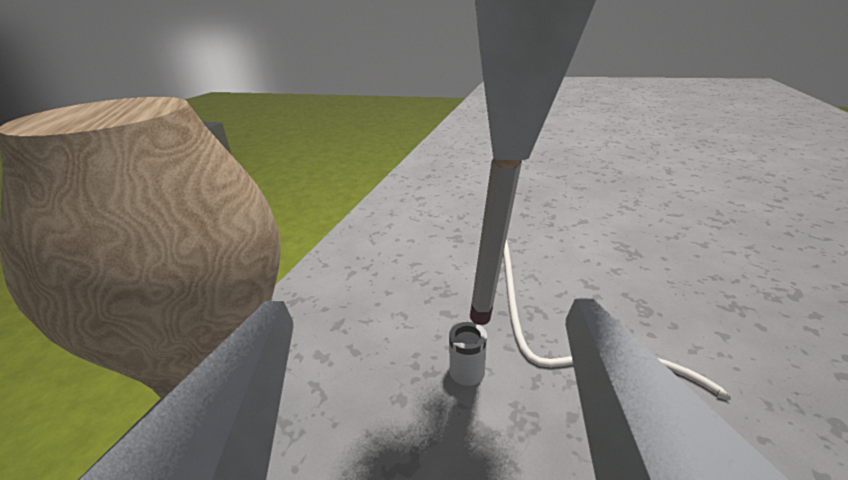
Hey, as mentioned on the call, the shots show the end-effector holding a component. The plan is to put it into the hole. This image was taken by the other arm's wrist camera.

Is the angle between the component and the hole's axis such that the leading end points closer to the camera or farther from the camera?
Farther
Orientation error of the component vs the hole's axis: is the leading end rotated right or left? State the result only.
Left
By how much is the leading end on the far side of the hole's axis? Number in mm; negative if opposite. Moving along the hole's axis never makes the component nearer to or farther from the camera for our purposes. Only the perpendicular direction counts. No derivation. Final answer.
-0.1
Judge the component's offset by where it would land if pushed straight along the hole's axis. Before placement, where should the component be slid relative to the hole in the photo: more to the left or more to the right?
It should be slid more to the left.
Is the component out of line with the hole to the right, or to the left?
right
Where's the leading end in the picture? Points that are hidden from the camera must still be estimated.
(480, 317)
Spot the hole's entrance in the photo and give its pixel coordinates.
(467, 334)
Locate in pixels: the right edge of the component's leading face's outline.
(488, 318)
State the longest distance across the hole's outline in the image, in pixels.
26 px
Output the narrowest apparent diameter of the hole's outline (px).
19 px
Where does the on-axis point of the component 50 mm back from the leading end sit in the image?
(492, 242)
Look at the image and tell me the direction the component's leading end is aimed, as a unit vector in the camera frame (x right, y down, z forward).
[-0.01, 0.73, 0.69]
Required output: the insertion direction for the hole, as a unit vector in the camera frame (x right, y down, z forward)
[0.04, 0.86, 0.52]
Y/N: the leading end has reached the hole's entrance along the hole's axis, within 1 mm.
No
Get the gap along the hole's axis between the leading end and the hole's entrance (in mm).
11.6 mm
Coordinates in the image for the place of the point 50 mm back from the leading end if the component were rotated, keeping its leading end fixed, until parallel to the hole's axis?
(483, 227)
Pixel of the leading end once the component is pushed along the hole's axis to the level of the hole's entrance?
(479, 335)
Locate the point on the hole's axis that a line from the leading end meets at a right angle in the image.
(468, 316)
